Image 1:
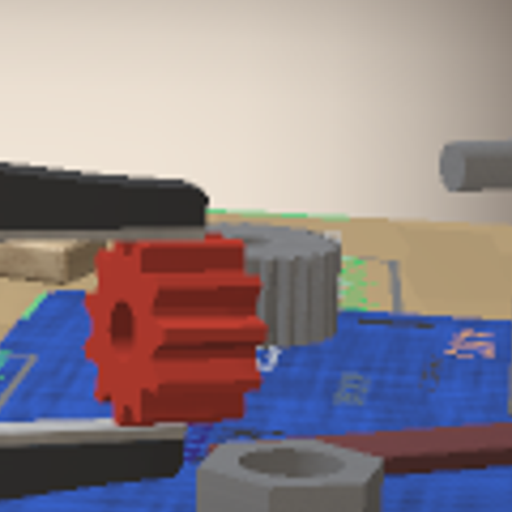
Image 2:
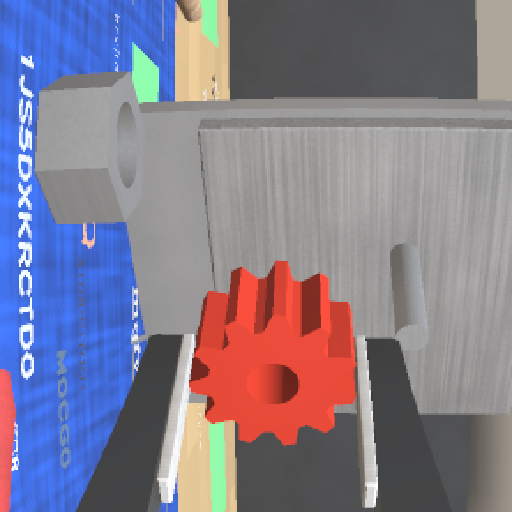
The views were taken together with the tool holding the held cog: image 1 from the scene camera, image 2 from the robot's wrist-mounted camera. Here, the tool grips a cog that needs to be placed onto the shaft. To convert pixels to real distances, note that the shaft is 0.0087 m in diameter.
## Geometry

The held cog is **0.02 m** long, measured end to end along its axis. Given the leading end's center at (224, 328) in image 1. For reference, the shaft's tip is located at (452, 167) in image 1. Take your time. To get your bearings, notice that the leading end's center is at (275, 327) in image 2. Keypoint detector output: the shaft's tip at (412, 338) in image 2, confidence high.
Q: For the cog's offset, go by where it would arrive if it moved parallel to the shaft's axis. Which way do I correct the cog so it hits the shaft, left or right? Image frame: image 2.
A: right

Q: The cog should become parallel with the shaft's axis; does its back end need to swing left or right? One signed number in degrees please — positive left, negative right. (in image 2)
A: 2

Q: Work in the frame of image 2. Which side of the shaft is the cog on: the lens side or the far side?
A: the lens side

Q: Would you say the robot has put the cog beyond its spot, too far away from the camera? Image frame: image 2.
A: No
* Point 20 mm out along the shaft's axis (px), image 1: (350, 171)
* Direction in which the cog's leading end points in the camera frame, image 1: [0.83, -0.03, 0.56]
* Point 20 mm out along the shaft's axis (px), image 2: (416, 388)
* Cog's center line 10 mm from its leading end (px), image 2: (274, 355)
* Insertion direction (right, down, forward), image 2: [0.08, -0.64, 0.77]
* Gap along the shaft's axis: 29.2 mm
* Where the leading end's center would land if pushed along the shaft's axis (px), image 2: (283, 254)
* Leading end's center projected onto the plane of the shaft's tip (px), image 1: (370, 318)

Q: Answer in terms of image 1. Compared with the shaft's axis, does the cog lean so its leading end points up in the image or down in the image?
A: Down

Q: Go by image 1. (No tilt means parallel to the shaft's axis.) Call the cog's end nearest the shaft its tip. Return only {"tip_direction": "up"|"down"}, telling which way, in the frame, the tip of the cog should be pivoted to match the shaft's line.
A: {"tip_direction": "up"}
